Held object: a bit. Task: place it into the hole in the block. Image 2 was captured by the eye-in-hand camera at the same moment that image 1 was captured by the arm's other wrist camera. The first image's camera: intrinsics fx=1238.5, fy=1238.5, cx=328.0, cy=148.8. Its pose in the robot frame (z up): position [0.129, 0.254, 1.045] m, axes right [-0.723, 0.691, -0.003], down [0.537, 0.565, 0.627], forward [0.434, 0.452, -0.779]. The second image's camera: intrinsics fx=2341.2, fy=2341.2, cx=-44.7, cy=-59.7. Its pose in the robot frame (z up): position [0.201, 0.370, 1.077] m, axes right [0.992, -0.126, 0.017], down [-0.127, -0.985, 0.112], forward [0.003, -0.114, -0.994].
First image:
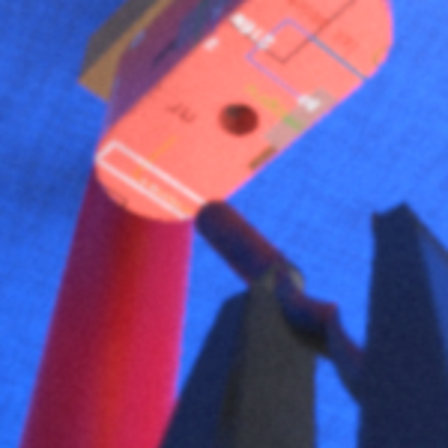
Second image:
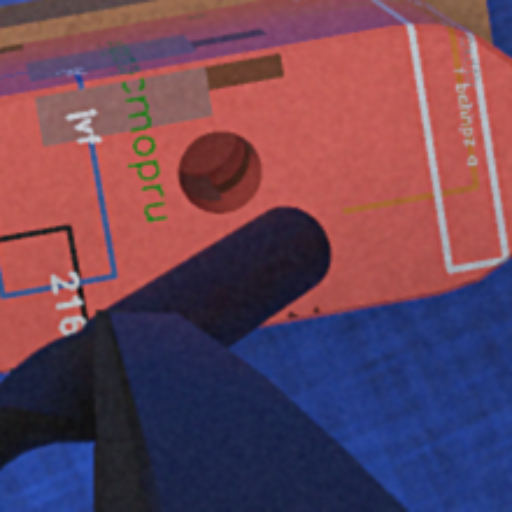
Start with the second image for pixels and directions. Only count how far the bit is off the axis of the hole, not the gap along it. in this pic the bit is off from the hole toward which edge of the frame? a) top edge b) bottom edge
b
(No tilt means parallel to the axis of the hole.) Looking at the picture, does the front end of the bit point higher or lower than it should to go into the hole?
higher
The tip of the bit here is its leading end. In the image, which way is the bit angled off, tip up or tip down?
Tip up
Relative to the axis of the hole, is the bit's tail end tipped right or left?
left
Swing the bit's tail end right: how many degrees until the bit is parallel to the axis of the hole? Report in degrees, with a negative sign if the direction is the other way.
32
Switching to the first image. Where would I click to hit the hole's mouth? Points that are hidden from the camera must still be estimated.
(238, 119)
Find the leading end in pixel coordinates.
(213, 218)
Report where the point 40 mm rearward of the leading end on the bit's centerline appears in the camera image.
(324, 328)
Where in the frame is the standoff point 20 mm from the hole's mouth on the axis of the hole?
(230, 205)
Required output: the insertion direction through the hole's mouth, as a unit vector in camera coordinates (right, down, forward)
[0.00, -0.63, 0.78]
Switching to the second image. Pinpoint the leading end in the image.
(293, 247)
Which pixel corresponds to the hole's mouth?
(220, 172)
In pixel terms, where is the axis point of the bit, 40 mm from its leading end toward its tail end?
(15, 428)
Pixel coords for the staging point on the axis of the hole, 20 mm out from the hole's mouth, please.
(256, 231)
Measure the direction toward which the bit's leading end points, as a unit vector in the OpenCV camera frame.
[0.51, -0.14, 0.85]
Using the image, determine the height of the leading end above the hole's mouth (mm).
21.7 mm
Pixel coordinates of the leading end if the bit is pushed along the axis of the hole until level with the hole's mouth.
(249, 181)
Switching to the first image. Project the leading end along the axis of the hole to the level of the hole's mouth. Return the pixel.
(224, 124)
